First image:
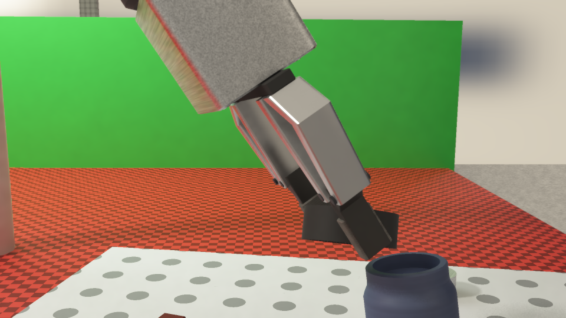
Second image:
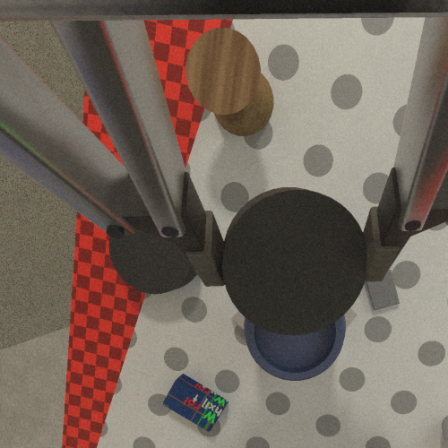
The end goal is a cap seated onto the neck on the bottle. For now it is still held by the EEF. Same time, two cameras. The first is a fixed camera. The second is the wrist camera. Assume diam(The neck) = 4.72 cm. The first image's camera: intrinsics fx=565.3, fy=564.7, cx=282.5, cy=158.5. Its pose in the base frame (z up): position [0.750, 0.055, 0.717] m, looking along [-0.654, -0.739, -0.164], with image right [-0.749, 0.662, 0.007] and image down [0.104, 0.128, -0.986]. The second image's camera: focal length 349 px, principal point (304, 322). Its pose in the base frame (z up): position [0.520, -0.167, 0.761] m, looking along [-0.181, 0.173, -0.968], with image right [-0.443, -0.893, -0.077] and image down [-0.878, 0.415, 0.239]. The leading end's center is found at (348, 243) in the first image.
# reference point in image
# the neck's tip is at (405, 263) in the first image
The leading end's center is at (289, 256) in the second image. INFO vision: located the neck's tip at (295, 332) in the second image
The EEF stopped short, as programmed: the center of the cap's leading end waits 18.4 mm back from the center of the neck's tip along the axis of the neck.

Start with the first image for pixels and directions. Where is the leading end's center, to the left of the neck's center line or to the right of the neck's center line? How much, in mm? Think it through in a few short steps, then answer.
Leading end at (348, 243), neck at (405, 263)
Gap along the axis ≈ 18.4 mm
Pushed straight on, it lands at (352, 275)
Its miss has a component of 54.6 px left
Scale that way ≈ 1.77 px/mm
Offset = 54.6 / 1.77 = 30.8 mm
Answer: left, 30.8 mm

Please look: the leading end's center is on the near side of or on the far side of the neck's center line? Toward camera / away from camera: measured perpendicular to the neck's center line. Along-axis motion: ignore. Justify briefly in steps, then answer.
Leading end at (348, 243), neck at (405, 263)
Gap along the axis ≈ 18.4 mm
Pushed straight on, it lands at (352, 275)
Its miss has a component of 8.0 px to the near side
Scale that way ≈ 0.53 px/mm
Offset = 8.0 / 0.53 = 15.1 mm
Answer: near side

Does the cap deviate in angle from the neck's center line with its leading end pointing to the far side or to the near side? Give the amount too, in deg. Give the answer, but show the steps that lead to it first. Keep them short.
If it were straight, the cap would be seen about 76° from end-on
It's seen about 91° from end-on
Its tail end leans 91 - 76 = 15° to the far side, so its leading end points to the near side
Answer: near side, 15°

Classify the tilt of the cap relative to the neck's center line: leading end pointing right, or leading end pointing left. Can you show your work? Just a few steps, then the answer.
Leading end at (348, 243)
10 mm back along its center line: (350, 226)
If it were straight, that would be at (346, 226)
The difference has a component of 3.4 px right
At about 1.79 px/mm, that's 3.4 / 1.79 = 1.9 mm
Its tail end leans asin(1.9 / 10) = 11° that way, so its leading end points left
Answer: left
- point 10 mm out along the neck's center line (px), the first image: (404, 246)
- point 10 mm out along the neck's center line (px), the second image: (295, 336)
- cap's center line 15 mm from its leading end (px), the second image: (296, 266)
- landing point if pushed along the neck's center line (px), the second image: (290, 259)
